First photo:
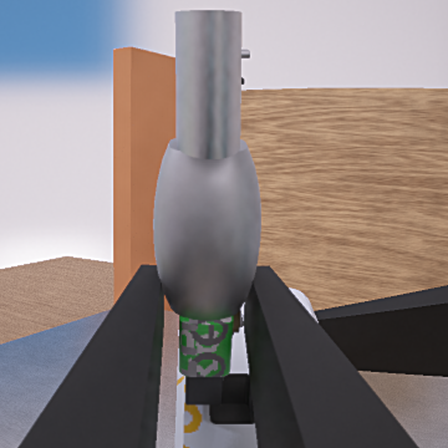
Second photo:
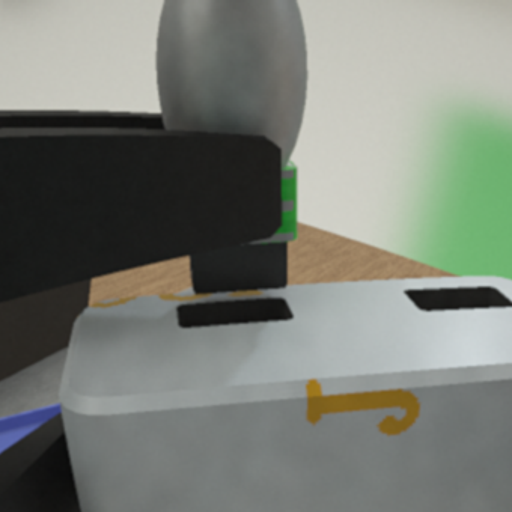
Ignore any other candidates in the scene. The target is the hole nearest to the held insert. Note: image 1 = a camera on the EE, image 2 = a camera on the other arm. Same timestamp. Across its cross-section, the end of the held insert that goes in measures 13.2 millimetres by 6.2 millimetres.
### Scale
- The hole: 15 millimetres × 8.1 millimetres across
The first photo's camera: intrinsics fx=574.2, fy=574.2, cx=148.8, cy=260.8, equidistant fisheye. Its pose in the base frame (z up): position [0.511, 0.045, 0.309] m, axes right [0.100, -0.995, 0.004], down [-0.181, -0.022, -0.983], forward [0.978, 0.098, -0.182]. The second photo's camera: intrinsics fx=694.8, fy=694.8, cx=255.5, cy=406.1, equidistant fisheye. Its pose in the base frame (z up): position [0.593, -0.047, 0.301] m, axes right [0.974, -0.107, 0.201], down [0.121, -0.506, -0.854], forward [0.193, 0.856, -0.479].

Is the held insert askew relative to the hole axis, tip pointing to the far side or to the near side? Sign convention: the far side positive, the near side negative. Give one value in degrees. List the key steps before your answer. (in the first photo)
If it were straight, the held insert would be seen about 55° from end-on
It's seen about 55° from end-on
Its rear end leans 55 - 55 = 0°
So: 0

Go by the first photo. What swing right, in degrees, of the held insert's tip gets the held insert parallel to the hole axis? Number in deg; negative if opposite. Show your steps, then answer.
Tip at [202, 384]
50 mm back along its center line: [208, 98]
If it were straight, that would be at [208, 98]
The difference has a component of 0.2 px left
At about 6.8 px/mm, that's 0.2 / 6.8 = 0.0 mm
Its rear end leans asin(0.0 / 50) = 0° that way
So: 0

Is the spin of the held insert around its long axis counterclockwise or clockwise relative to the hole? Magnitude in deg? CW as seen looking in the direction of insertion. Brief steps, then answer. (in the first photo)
Across its tip, its midline runs from [186, 384] to [219, 384]
Matched to the hole, that would run from [186, 384] to [219, 384]
So it's rolled about 0°
So: 0 deg

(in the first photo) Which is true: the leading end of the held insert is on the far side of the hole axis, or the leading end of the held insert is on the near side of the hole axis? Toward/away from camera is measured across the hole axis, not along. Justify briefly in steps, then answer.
The first photo: tip at [202, 384], hole at [232, 397]
The second photo: tip at [238, 284], hole at [233, 311]
Let g be the gap along the axis, d the offset away from the first photo's camera, and s the offset to the right in the first photo
s ≈ -5.4 mm
In the first photo it looks 2.0 mm out along the axis: 0.8 g + 0.6 d + 0.02 s = 2.0
In the second photo it looks 0.8 mm across the axis (right is positive): 1.0 d + 0.03 s = 0.8
Solving: g = 1.9 mm, d = 1.0 mm
So: far side

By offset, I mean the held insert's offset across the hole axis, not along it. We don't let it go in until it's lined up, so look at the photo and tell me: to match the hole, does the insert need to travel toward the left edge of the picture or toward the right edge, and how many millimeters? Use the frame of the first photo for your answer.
Toward the right edge, 5.4 mm
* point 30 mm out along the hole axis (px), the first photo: [241, 241]
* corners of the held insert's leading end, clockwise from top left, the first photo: [186, 364], [217, 365], [220, 405], [186, 405]
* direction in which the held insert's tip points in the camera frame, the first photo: [0.02, 0.92, 0.39]
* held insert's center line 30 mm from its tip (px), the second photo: [231, 70]
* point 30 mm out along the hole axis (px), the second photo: [226, 88]
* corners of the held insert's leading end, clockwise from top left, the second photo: [192, 280], [278, 274], [285, 288], [195, 294]
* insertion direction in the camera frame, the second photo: [0.02, 0.86, 0.51]
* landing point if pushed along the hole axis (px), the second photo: [238, 296]
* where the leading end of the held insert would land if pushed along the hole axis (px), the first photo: [202, 392]

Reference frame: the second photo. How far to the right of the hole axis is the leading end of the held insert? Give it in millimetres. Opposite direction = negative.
0.7
